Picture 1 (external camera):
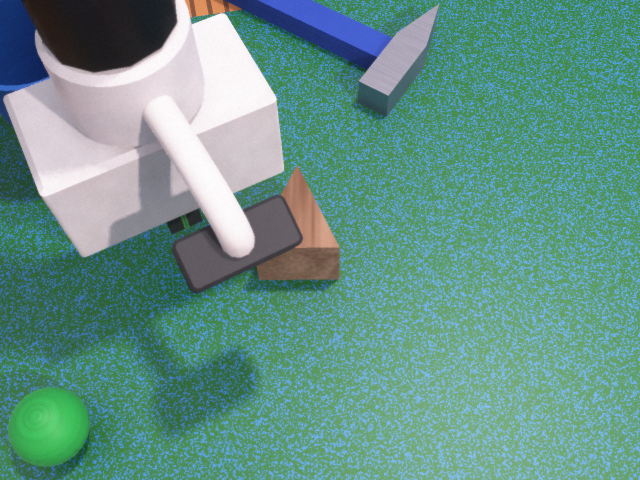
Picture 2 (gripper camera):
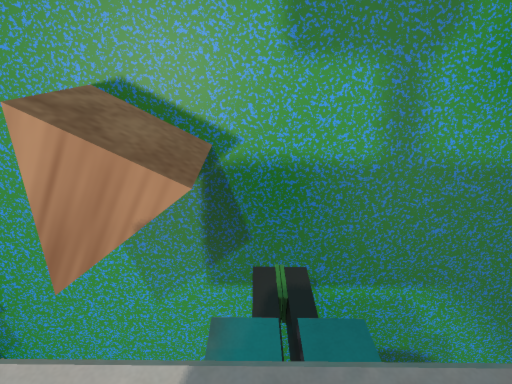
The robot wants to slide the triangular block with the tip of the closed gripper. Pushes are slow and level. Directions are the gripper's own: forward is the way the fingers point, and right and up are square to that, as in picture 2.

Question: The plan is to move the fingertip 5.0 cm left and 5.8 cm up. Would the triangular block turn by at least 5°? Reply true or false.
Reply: true
